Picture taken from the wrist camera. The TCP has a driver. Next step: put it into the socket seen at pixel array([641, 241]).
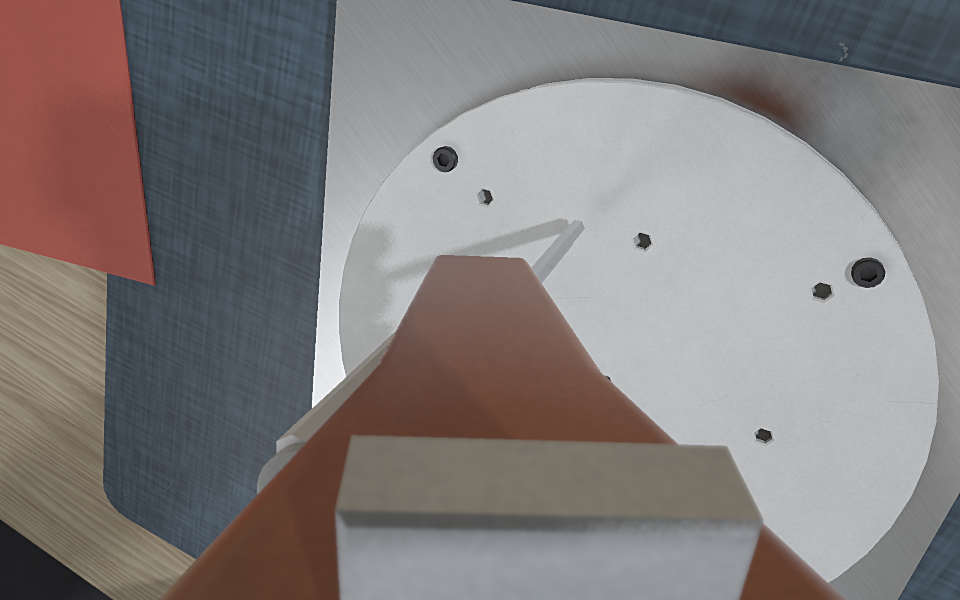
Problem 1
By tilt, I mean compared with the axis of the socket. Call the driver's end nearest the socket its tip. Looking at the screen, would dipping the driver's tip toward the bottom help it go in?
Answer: Yes
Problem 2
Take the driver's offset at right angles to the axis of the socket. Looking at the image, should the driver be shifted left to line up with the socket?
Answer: No
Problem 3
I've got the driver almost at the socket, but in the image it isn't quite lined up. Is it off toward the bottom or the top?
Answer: top
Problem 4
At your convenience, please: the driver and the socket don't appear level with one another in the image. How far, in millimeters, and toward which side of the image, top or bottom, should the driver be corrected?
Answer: Toward the bottom, 3.9 mm
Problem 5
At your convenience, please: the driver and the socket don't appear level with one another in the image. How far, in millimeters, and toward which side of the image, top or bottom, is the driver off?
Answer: Toward the top, 3.9 mm
